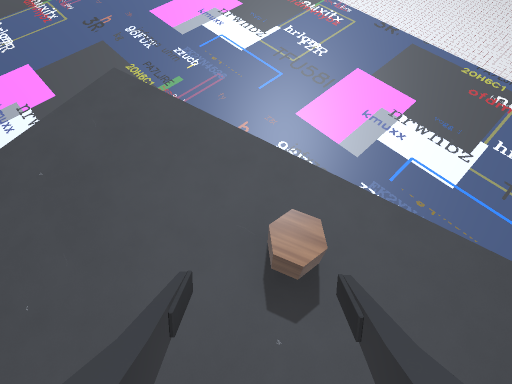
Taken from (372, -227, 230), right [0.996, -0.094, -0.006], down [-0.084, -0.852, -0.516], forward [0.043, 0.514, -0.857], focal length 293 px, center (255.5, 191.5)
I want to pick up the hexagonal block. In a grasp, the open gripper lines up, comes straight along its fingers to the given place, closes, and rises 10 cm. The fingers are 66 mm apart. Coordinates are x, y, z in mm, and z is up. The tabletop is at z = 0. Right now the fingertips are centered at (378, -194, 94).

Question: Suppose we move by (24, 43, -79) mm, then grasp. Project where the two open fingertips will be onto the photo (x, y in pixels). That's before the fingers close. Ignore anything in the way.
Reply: (244, 247) and (330, 249)

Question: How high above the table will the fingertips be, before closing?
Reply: 15 mm

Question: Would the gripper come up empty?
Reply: No.

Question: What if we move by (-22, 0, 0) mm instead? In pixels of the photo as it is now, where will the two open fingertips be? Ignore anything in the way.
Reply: (144, 285) and (289, 288)

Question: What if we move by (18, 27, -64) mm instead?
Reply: (237, 262) and (332, 264)
